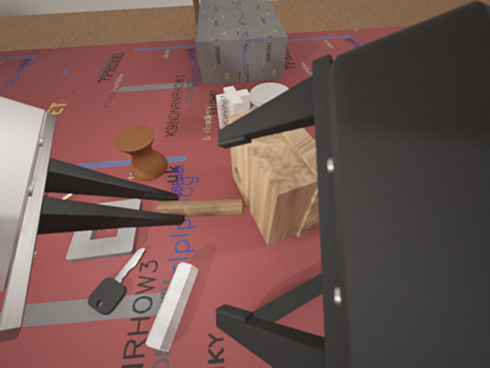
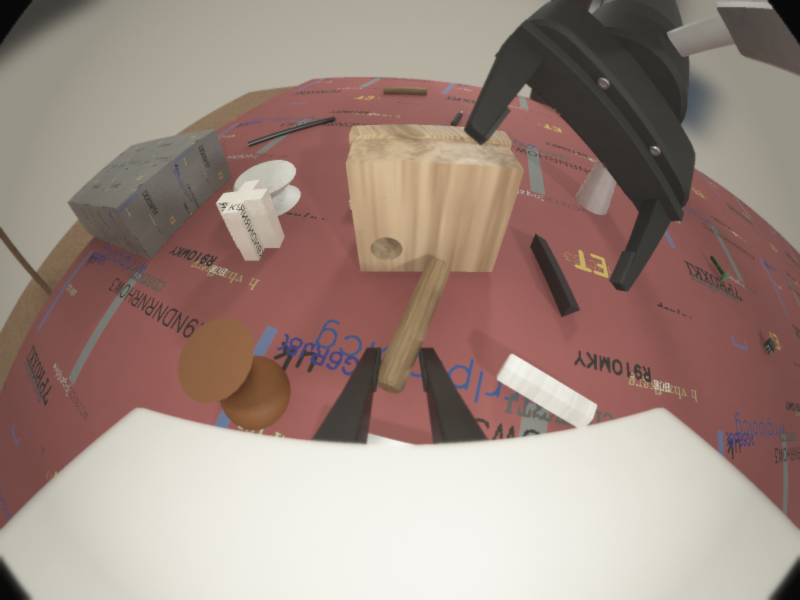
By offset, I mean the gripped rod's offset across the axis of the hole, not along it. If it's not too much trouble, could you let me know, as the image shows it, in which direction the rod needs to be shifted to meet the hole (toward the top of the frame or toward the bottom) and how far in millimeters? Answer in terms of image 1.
Toward the top of the frame, 24 mm
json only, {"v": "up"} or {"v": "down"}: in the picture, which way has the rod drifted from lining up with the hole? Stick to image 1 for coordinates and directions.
{"v": "down"}
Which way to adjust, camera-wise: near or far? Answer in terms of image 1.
Far.
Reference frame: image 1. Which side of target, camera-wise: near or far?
Near.
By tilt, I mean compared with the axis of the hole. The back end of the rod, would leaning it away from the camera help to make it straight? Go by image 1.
No
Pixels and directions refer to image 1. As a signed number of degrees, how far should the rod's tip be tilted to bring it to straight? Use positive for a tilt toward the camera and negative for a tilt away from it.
-13.0°
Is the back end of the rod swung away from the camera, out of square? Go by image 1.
Yes
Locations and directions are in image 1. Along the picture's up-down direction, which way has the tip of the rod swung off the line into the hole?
Downward
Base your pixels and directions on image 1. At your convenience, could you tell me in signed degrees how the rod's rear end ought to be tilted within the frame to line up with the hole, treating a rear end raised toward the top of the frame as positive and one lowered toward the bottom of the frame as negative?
-17.2°
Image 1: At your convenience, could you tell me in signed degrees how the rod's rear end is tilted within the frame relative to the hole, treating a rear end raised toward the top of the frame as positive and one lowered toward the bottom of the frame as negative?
+17.2°
